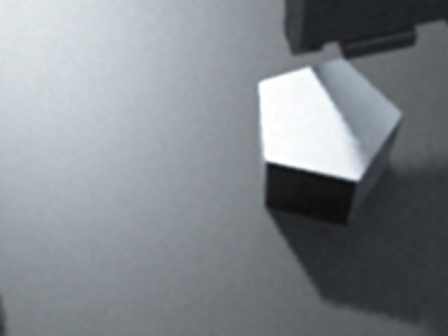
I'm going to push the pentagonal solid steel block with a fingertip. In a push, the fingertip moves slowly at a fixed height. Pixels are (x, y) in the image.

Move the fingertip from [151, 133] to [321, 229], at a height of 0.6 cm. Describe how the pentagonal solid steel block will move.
It slides, and turns counterclockwise by about 40° (seen from above).

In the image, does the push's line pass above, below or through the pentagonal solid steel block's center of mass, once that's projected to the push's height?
Below it

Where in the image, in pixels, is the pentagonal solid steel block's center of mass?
[321, 144]
